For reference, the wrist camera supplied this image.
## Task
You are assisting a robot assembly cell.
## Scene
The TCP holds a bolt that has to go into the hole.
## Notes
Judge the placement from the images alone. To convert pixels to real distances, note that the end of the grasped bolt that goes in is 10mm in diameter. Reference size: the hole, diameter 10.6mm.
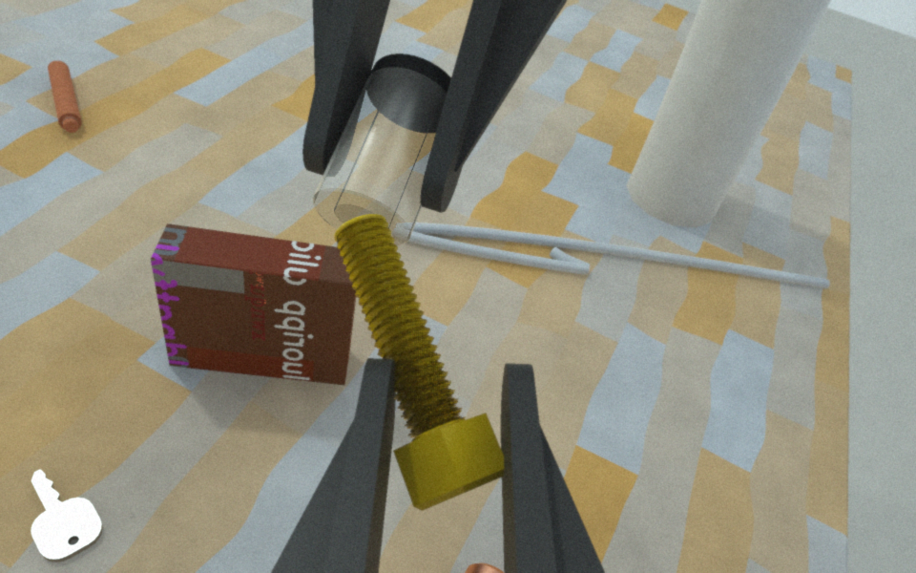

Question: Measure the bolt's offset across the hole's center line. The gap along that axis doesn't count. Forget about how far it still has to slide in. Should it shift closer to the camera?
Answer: No

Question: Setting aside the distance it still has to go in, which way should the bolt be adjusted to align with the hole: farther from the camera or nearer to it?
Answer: Farther

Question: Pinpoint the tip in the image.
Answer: (359, 227)

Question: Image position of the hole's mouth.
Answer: (361, 220)

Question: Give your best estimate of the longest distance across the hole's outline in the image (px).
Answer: 58

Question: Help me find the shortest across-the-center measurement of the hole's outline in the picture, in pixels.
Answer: 24

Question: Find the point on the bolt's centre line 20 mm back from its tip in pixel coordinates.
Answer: (399, 329)

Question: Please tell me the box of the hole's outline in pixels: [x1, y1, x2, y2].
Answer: [333, 204, 388, 235]

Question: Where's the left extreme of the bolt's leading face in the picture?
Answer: (334, 232)

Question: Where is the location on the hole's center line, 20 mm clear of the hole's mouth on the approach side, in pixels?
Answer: (320, 317)

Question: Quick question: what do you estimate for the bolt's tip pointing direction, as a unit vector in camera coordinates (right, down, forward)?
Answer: [-0.37, -0.89, 0.26]

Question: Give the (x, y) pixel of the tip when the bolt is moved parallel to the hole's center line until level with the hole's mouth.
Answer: (365, 213)

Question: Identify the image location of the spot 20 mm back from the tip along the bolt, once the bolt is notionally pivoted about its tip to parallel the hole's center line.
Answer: (317, 328)
